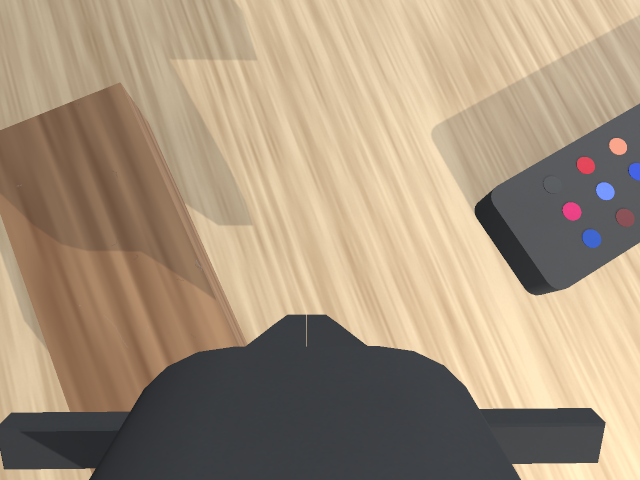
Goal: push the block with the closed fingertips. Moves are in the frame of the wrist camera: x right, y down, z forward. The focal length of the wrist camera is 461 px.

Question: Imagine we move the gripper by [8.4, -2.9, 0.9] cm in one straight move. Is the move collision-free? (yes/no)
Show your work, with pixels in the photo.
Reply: Path of the gripper's tip: [306, 320] to [546, 234]
Height above the table: 2.4 cm to 2.4 cm
Nothing is in the way.
Answer: yes
